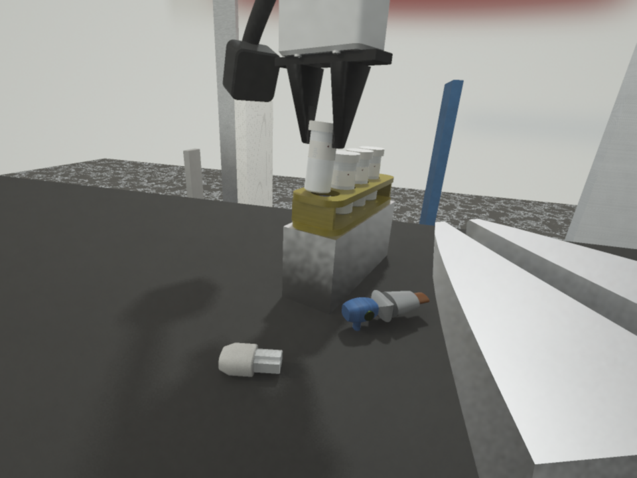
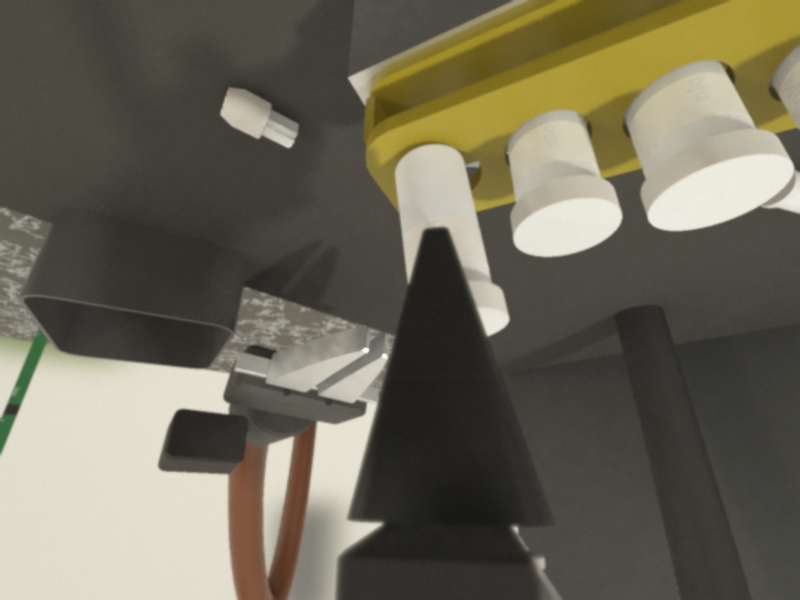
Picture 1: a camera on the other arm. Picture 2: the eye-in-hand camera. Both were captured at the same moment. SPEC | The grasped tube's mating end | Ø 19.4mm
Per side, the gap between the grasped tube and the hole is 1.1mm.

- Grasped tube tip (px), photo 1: [317, 190]
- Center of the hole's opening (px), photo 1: [325, 192]
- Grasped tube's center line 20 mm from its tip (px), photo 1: [320, 163]
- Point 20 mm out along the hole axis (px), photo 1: [327, 165]
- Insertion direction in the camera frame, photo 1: [-0.06, 0.93, 0.37]
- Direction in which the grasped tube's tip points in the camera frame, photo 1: [-0.13, 0.94, 0.30]
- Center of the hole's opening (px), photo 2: [444, 177]
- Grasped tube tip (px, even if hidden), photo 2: [429, 169]
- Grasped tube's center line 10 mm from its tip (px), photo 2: [434, 197]
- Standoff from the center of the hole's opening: 1.0 mm
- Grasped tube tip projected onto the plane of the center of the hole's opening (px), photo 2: [429, 166]
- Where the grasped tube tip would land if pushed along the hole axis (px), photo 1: [317, 192]
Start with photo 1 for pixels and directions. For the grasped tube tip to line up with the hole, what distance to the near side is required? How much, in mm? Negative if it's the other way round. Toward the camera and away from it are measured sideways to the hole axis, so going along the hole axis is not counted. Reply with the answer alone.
0.6
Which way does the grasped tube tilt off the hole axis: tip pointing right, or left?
Left
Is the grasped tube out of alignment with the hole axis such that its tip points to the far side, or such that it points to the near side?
Near side
